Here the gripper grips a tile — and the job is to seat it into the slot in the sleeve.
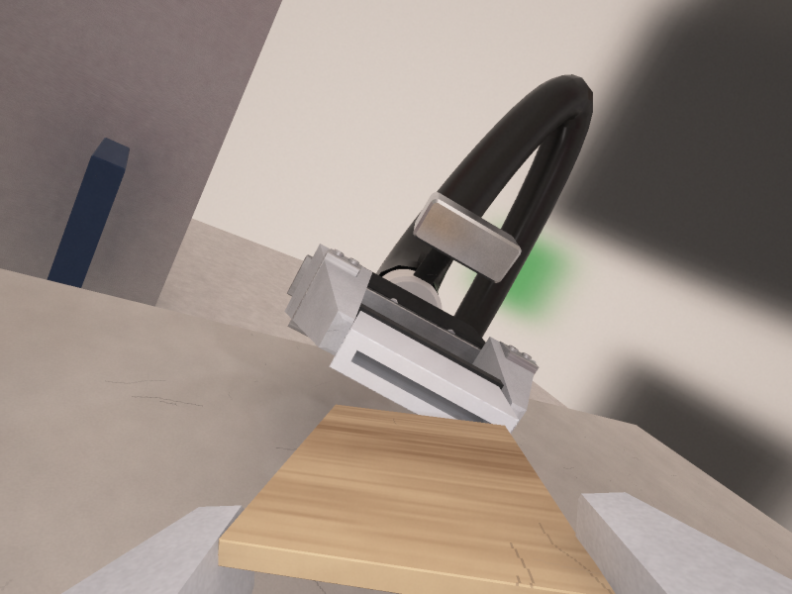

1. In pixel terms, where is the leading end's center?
[418, 420]
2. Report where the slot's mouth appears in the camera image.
[424, 394]
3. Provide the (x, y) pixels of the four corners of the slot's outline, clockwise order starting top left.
[357, 350], [496, 426], [489, 436], [350, 361]
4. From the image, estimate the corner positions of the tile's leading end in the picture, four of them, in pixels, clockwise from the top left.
[335, 404], [504, 425], [503, 437], [334, 415]
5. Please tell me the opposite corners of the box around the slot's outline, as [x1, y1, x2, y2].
[350, 350, 496, 436]
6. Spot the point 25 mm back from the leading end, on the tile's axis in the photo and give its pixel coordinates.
[417, 448]
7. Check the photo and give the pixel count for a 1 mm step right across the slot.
3.0
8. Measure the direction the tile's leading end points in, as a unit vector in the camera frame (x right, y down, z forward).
[0.07, 0.00, 1.00]
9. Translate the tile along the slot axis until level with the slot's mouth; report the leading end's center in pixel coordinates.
[417, 406]
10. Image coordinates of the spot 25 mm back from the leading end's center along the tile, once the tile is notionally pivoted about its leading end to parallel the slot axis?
[421, 464]
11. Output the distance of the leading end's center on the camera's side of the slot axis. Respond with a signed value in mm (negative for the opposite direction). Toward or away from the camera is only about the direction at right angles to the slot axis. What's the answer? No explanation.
-4.3
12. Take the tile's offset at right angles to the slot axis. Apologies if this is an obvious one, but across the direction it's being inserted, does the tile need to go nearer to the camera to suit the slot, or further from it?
nearer
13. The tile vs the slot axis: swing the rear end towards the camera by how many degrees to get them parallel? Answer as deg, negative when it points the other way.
-10
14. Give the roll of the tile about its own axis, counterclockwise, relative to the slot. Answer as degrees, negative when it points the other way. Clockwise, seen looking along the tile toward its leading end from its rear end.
24
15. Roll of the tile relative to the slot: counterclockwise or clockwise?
Counterclockwise
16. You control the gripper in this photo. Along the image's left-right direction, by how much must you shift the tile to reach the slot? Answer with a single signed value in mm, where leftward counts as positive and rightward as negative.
-2.7 mm
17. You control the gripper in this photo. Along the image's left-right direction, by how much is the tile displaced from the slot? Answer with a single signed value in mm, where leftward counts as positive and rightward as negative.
+2.7 mm
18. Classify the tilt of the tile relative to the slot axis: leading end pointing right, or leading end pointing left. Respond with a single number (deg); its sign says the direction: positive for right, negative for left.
2
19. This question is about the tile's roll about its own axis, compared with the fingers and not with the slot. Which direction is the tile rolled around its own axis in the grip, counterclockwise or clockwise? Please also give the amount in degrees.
8° clockwise
